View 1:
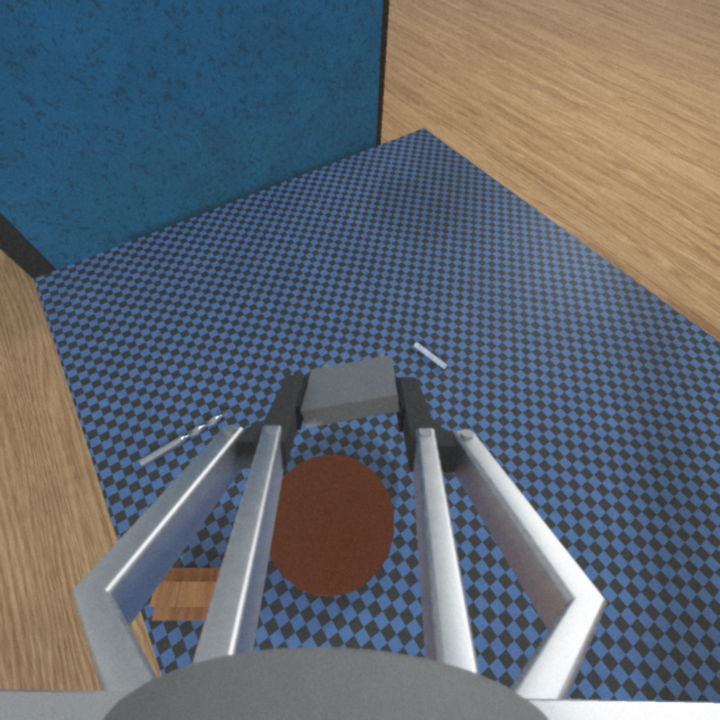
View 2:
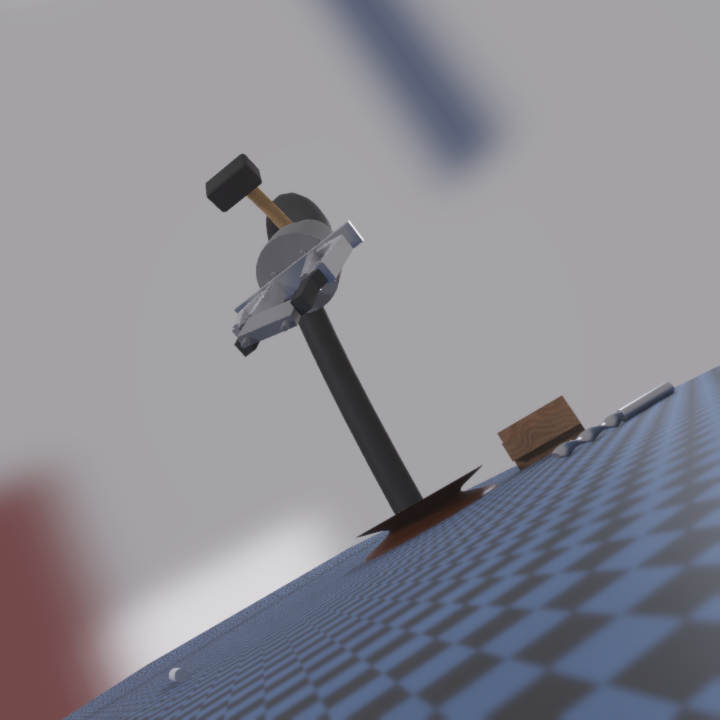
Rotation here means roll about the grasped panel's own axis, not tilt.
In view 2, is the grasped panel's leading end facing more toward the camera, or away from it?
toward

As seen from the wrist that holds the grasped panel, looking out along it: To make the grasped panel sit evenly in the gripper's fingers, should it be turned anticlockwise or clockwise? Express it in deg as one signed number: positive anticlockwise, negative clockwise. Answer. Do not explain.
-13.2
